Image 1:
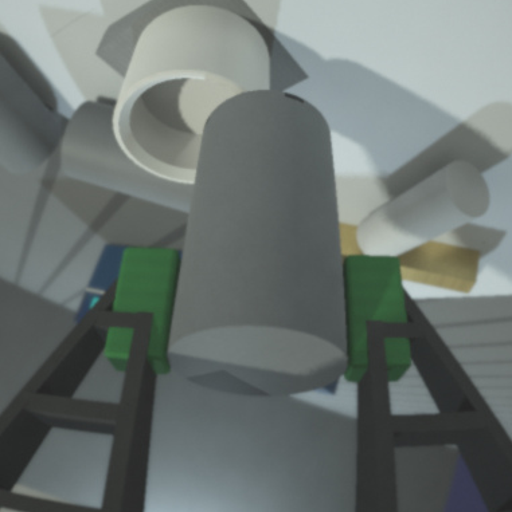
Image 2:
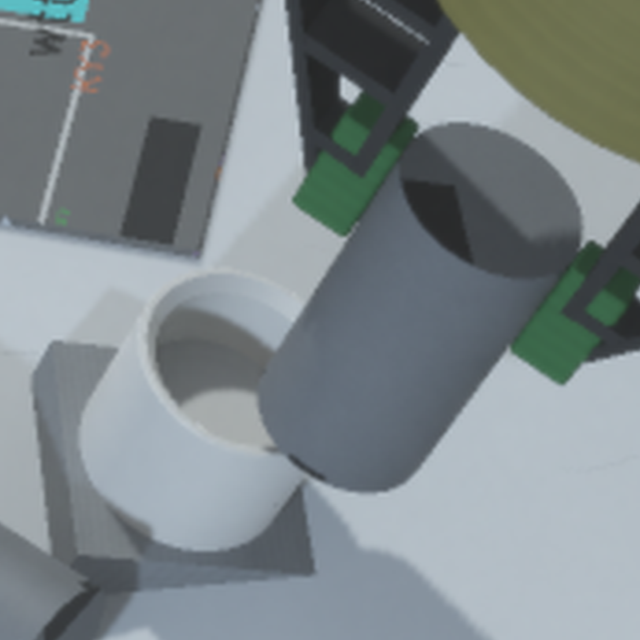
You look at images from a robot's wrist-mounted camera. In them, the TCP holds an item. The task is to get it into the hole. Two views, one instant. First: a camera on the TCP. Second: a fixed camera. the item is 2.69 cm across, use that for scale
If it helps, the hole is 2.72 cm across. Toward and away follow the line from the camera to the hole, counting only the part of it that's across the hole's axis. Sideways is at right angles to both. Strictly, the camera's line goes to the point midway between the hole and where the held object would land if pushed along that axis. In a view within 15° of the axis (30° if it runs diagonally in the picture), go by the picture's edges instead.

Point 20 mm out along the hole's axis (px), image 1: (179, 207)
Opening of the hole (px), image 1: (190, 133)
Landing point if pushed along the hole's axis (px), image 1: (266, 135)
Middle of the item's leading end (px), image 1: (266, 141)
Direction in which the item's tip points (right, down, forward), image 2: [-0.31, 0.53, 0.79]

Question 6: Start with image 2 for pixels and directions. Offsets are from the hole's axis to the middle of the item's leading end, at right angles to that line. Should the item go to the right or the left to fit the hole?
It should go to the left.

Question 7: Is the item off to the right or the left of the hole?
It's off to the right.
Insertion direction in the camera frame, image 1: [0.06, -0.84, 0.54]
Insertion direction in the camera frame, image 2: [-0.30, 0.49, 0.82]

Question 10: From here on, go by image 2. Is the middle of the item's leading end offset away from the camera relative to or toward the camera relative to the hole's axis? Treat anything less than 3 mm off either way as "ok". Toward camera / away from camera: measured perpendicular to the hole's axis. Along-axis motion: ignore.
ok
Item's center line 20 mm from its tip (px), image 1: (264, 214)

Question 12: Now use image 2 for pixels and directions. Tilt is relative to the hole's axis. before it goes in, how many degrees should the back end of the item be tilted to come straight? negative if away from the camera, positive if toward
+3.0°
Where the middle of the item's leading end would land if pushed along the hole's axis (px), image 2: (337, 425)
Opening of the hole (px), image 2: (246, 360)
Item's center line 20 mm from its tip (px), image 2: (399, 334)
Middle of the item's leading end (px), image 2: (342, 417)
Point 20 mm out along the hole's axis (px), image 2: (299, 281)
